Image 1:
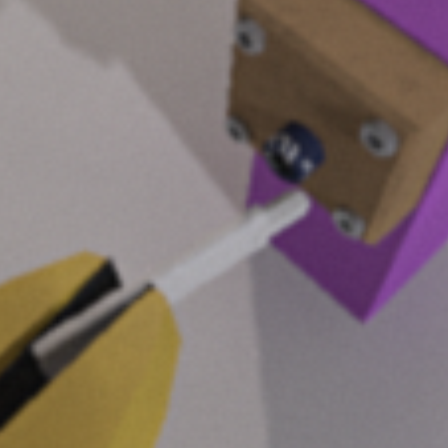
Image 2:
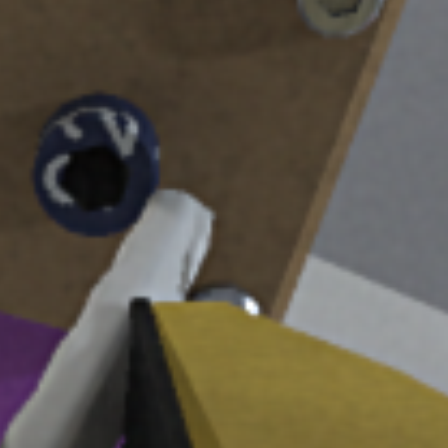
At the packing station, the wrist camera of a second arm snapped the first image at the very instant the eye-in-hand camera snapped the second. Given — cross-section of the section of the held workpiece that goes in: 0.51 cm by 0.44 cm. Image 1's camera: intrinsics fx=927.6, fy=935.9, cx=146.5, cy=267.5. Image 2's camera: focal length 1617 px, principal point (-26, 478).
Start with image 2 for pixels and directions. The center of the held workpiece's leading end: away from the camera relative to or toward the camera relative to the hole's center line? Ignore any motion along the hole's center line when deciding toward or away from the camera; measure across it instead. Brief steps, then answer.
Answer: Image 2: tip at (184, 219), hole at (95, 178)
Image 1: tip at (303, 197), hole at (280, 164)
Let g be the gap along the axis, d the offset away from image 2's camera, and s the offset to the right in image 2
s ≈ 6.9 mm
In image 2 it looks 2.5 mm out along the axis: 0.3 g + 0.95 d - 0.09 s = 2.5
In image 1 it looks 0.9 mm out along the axis: 0.89 g + 0.37 d - 0.26 s = 0.9
Solving: g = 1.9 mm, d = 2.7 mm
Answer: Away
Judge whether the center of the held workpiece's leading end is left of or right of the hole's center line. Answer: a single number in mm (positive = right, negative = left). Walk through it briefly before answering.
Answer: Tip at (184, 219), hole at (95, 178)
Gap along the axis ≈ 1.9 mm
Pushed straight in, it lands at (184, 211)
Its miss has a component of 89.3 px right
Scale that way ≈ 12.99 px/mm
Offset = 89.3 / 12.99 = 6.9 mm
Answer: 6.9
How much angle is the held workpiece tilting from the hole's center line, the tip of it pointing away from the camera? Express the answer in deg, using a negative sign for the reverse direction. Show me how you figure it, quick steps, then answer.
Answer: If it were straight, the held workpiece would be seen about 19° from end-on
It's seen about 18° from end-on
Its rear end leans 19 - 18 = 1° toward the camera, so its tip points away from the camera
Answer: 1
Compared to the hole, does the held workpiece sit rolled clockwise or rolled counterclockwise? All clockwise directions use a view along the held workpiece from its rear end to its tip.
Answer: Counterclockwise
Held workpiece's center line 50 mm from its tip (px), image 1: (65, 348)
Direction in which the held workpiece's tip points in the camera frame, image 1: [0.83, -0.51, 0.21]
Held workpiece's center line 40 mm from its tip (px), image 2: (76, 425)
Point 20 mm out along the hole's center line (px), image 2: (86, 269)
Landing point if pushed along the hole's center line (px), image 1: (310, 191)
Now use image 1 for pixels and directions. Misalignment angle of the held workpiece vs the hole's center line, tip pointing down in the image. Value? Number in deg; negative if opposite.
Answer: 9
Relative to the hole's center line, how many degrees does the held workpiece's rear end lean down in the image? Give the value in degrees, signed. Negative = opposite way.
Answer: -9
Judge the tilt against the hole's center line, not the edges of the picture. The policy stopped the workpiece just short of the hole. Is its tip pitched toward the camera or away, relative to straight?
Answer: Its tip is pitched toward the camera.
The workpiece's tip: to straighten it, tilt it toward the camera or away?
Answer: Away, by 4°.
